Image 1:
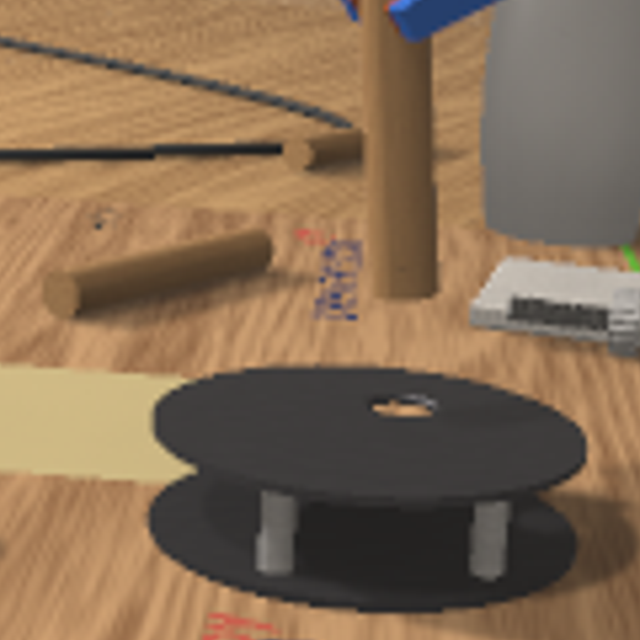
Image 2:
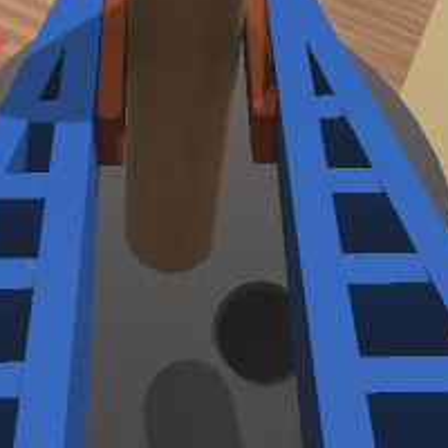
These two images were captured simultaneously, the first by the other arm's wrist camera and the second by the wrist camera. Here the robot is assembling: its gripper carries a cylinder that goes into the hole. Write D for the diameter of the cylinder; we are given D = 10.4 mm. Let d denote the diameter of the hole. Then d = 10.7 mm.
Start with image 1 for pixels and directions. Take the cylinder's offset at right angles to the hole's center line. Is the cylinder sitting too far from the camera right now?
No

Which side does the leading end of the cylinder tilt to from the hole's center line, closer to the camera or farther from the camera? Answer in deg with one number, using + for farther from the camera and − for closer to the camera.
1

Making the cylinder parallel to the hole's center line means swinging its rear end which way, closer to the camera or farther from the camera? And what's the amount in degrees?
farther, 1 deg

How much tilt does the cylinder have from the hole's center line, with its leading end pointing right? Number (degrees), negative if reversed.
7

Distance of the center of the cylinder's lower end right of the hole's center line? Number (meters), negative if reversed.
-0.001

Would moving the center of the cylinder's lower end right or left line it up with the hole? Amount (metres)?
right, 0.001 m
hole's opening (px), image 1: (401, 404)
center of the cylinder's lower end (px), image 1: (405, 292)
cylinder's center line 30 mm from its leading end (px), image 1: (397, 96)
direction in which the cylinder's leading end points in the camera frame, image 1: [0.02, 0.95, 0.30]
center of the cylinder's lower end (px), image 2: (171, 226)
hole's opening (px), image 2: (262, 333)
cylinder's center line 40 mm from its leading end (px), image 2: (183, 48)
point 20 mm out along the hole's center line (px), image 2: (269, 288)
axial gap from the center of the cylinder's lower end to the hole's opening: 0.021 m
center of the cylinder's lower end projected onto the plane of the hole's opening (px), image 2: (172, 278)
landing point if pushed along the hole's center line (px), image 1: (394, 426)
